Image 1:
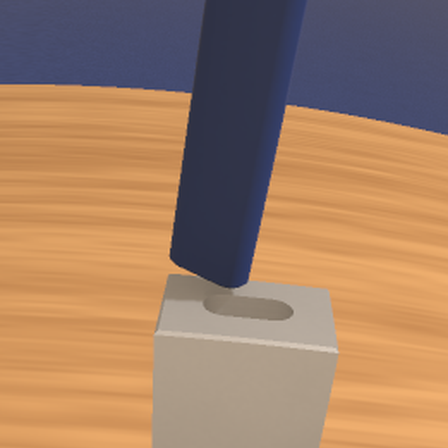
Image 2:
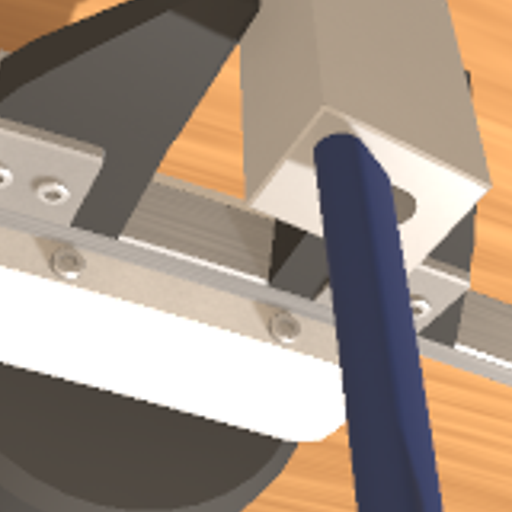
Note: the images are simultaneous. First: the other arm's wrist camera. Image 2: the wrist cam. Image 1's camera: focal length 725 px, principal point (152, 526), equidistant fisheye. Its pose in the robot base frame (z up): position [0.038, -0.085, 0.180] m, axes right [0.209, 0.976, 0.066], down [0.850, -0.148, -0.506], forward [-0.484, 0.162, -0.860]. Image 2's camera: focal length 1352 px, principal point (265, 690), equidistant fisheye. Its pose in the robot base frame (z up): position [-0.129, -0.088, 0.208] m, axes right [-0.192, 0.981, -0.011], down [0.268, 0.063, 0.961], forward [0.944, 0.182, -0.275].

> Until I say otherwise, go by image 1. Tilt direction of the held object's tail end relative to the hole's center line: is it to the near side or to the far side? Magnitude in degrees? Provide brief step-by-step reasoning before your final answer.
If it were straight, the held object would be seen about 64° from end-on
It's seen about 59° from end-on
Its tail end leans 64 - 59 = 5° to the near side, so its tip points to the far side
=> Near side, 5 degrees
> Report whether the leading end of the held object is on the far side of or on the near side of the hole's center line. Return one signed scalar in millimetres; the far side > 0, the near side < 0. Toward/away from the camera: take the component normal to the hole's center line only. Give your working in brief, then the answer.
Image 1: tip at (208, 269), hole at (248, 307)
Image 2: tip at (351, 164), hole at (369, 197)
Let g be the gap along the axis, d the offset away from image 1's camera, and s the offset to the right in image 1
s ≈ -5.1 mm
In image 1 it looks 4.1 mm out along the axis: 0.88 g + 0.48 d + 0.02 s = 4.1
In image 2 it looks -3.4 mm out along the axis: 0.65 g - 0.59 d + 0.49 s = -3.4
Solving: g = 2.5 mm, d = 4.2 mm
=> 4.2
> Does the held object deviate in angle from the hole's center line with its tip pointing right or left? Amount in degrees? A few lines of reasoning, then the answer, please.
Tip at (208, 269)
20 mm back along its center line: (235, 116)
If it were straight, that would be at (217, 109)
The difference has a component of 18.1 px right
At about 9.38 px/mm, that's 18.1 / 9.38 = 1.9 mm
Its tail end leans asin(1.9 / 20) = 5° that way, so its tip points left
=> Left, 5 degrees
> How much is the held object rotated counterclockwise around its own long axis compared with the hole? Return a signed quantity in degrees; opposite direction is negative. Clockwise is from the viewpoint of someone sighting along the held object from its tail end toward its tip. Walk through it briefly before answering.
Across its tip, its midline runs from (173, 253) to (244, 286)
Matched to the hole, that would run from (165, 262) to (250, 276)
So it's rolled about 29° clockwise
=> -29
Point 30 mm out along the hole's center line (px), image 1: (271, 53)
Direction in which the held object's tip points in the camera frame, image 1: [-0.10, 0.61, 0.79]
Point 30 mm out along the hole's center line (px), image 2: (397, 416)
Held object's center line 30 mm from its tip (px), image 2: (388, 417)
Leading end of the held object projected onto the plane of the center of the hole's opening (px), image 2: (350, 149)
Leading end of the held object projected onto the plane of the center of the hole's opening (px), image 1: (207, 286)
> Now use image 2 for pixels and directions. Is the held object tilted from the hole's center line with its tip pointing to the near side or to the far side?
Near side
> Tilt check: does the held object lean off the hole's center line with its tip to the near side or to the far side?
Near side
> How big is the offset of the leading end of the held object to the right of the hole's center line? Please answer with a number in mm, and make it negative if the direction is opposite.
-1.3
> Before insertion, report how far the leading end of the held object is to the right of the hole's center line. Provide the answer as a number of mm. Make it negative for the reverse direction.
-1.3
